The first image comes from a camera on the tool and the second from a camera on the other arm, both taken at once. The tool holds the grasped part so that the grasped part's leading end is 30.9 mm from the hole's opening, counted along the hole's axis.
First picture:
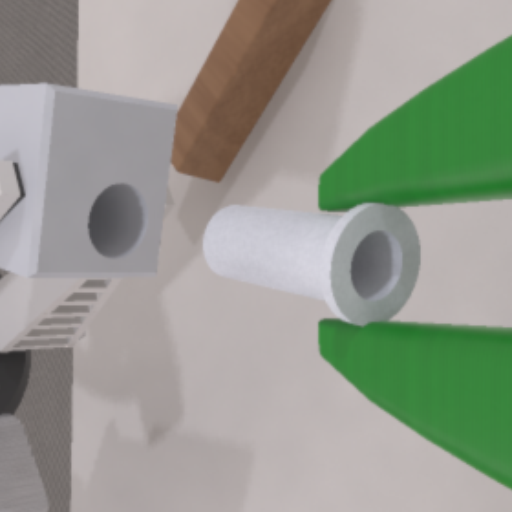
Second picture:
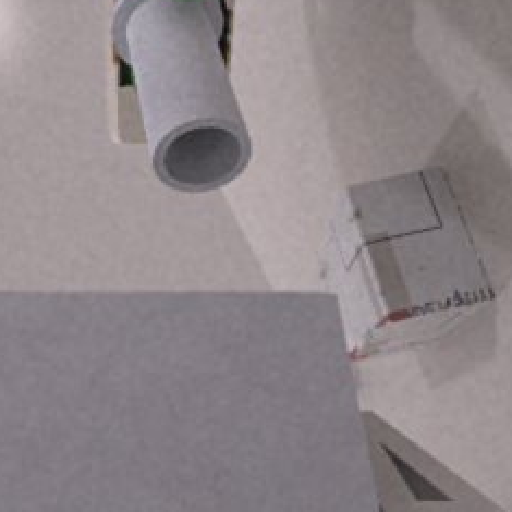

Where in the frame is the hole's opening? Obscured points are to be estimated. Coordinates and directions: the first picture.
(118, 221)

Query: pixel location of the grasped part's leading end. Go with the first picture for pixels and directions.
(232, 241)

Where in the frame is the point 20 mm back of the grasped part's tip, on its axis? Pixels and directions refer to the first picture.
(309, 254)

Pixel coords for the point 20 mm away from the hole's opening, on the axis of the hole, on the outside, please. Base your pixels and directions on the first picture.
(180, 233)

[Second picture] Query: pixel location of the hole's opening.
(185, 352)

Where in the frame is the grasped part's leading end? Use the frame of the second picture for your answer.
(202, 156)

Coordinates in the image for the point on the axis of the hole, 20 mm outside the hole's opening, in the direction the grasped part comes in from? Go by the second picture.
(180, 215)

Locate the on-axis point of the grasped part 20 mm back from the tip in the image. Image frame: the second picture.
(179, 70)

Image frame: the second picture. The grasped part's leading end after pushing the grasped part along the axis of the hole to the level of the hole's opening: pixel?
(215, 353)

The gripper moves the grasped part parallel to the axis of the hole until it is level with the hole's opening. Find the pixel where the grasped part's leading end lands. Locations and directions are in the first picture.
(130, 221)

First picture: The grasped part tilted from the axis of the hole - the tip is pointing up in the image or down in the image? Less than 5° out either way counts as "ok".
ok

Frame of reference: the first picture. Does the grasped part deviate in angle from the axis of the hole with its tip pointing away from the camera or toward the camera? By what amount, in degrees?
away, 8°

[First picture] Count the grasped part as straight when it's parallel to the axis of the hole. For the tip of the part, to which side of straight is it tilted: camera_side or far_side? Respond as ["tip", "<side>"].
["tip", "far_side"]

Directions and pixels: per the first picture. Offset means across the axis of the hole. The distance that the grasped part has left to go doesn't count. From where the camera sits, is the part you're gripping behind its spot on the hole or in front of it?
Behind

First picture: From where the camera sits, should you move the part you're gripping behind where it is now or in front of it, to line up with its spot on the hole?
In front
